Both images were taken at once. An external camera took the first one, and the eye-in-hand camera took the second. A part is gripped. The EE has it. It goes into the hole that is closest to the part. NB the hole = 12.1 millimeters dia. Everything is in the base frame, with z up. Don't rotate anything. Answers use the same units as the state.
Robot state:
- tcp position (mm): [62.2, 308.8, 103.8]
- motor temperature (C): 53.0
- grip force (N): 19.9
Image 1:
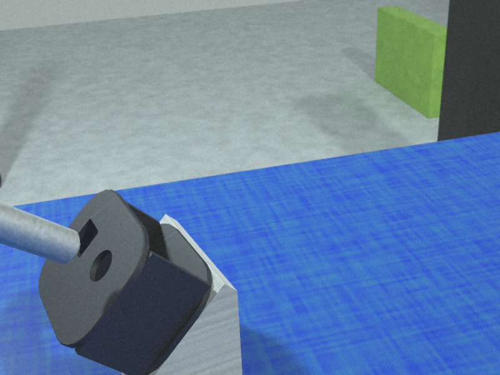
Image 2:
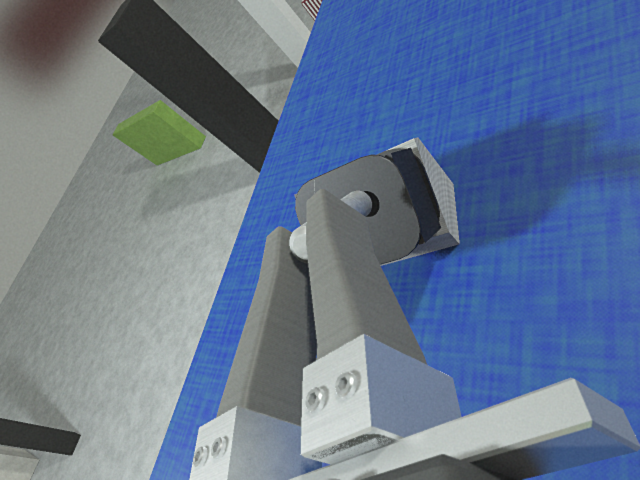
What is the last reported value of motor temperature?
53.0 C

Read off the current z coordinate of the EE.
103.8
